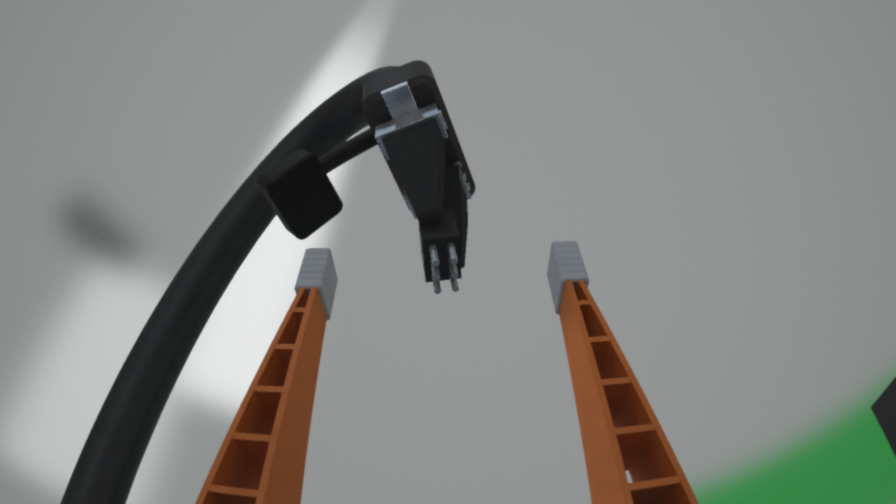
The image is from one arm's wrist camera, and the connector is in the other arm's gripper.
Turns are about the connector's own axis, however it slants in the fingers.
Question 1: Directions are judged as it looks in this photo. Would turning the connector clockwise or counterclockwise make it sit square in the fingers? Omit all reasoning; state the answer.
counterclockwise

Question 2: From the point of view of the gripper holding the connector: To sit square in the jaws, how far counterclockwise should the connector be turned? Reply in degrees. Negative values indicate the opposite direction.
-17
